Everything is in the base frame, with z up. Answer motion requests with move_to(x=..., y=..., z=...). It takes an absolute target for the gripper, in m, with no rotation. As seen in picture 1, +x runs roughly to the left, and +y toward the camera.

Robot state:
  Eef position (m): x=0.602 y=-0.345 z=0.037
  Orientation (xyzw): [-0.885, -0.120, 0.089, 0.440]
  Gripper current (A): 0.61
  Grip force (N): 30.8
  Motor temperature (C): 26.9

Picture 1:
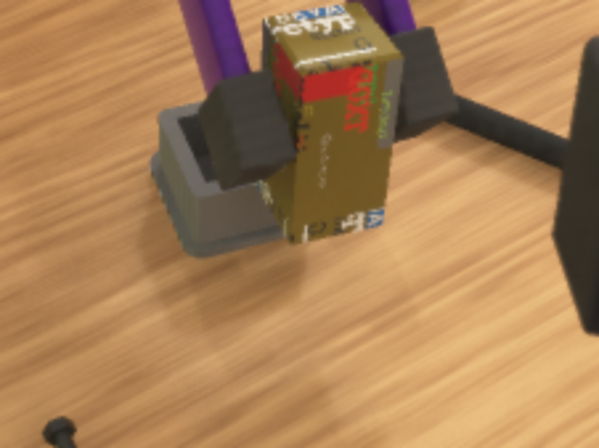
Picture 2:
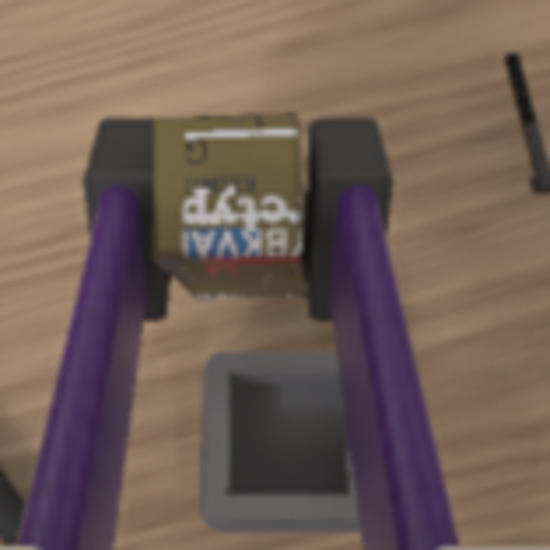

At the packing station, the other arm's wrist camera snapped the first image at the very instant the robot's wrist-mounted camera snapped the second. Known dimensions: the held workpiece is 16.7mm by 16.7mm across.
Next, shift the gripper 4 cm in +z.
move_to(x=0.602, y=-0.345, z=0.077)
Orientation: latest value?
[-0.885, -0.120, 0.089, 0.440]
